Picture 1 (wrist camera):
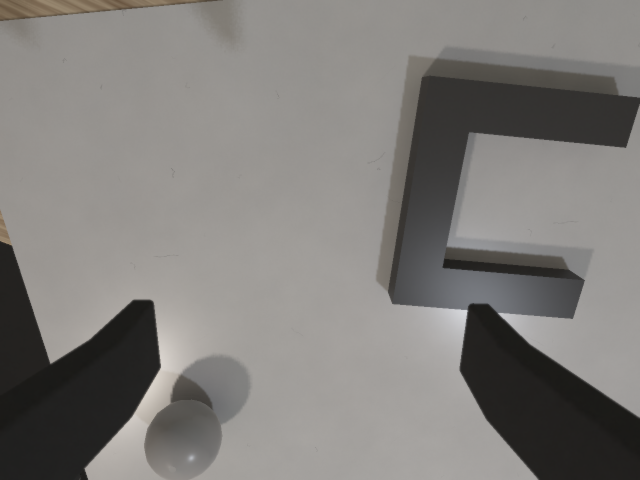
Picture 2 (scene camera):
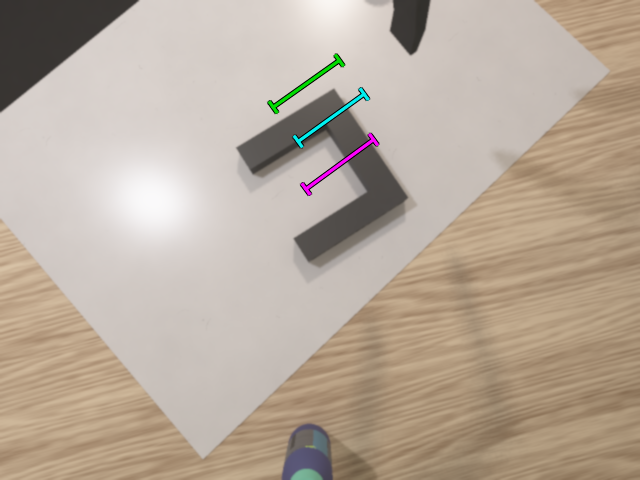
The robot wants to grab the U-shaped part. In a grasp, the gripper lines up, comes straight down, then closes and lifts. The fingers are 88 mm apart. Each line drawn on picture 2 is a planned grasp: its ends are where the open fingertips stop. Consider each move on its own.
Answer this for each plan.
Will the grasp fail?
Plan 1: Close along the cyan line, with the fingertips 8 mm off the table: Yes.
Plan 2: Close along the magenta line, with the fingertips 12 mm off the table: No.
